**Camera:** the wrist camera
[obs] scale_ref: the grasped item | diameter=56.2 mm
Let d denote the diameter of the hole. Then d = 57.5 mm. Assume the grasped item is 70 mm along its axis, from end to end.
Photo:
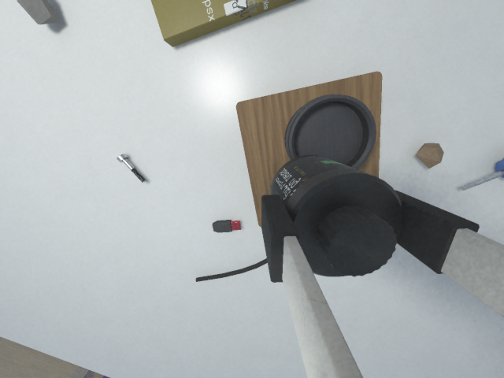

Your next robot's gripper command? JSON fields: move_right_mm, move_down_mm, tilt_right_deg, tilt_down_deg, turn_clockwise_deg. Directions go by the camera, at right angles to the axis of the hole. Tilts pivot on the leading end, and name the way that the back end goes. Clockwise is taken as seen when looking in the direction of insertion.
{"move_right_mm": 19.3, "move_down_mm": -36.4, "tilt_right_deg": -9, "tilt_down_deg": 0, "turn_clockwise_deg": 0}
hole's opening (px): (331, 140)
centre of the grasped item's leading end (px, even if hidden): (305, 191)
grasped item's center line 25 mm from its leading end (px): (318, 204)
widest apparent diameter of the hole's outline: 80 px
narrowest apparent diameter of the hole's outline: 70 px
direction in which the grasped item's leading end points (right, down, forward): [-0.04, -0.32, 0.95]

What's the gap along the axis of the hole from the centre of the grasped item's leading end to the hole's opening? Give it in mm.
Hard to tell from this far: probably 12 to 29 mm. A closer look would settle it.
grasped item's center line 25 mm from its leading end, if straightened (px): (312, 204)
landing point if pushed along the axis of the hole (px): (302, 183)
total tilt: 9.3 degrees
